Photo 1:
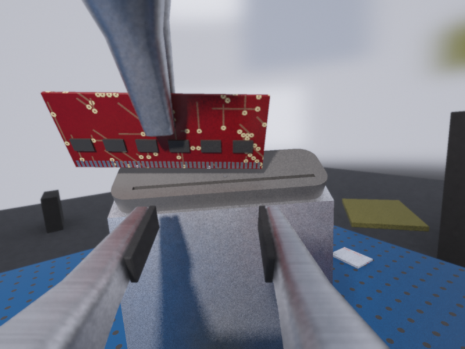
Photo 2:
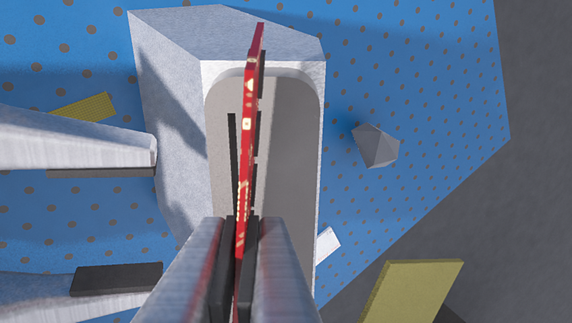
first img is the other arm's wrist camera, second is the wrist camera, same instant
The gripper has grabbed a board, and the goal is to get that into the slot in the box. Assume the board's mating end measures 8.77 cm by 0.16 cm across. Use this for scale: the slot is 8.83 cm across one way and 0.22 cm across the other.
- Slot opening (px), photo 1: (225, 181)
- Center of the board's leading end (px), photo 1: (169, 167)
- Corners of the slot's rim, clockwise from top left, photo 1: (136, 186), (310, 174), (312, 176), (135, 189)
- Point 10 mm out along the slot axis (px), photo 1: (224, 165)
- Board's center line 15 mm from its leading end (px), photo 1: (164, 140)
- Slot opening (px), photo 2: (238, 241)
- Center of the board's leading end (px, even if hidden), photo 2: (250, 183)
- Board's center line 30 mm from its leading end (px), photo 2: (240, 257)
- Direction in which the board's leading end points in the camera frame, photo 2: [0.00, -0.49, 0.87]
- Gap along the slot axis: 7 mm
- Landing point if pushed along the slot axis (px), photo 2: (252, 170)
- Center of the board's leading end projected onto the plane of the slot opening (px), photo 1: (172, 178)
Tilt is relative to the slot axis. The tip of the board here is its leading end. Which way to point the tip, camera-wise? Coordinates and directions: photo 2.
Away from the camera.
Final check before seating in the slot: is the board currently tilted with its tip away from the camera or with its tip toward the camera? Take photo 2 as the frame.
It is tilted with its tip 1.7° toward the camera.
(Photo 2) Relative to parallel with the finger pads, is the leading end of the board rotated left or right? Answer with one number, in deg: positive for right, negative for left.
0.0
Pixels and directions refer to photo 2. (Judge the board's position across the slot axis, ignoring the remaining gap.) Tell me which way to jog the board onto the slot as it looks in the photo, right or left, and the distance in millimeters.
Left, 1 millimeter
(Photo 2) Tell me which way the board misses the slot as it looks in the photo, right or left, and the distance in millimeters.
Right, 1 millimeter
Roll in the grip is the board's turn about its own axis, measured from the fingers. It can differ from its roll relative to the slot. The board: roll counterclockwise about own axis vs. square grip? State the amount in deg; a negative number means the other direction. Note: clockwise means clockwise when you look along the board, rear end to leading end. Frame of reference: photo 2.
-5.4
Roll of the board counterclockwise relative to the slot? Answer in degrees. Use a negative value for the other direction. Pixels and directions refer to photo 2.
-5.0
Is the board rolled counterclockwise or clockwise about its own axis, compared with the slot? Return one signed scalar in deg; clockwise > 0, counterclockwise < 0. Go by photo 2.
5.0
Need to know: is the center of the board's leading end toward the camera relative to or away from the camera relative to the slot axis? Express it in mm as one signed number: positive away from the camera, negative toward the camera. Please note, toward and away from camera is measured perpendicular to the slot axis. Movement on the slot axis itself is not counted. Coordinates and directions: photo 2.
-27
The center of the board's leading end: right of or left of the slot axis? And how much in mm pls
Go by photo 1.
Left, 25 mm
